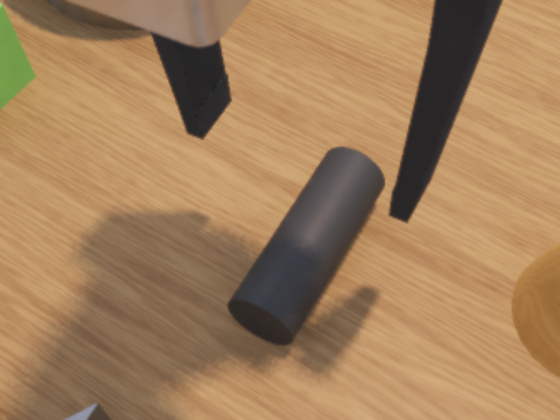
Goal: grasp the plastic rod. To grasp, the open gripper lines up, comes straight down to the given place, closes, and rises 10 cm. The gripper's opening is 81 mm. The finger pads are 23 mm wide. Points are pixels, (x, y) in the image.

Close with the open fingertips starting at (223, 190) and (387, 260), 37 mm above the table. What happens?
The fingers miss it, and close on air.
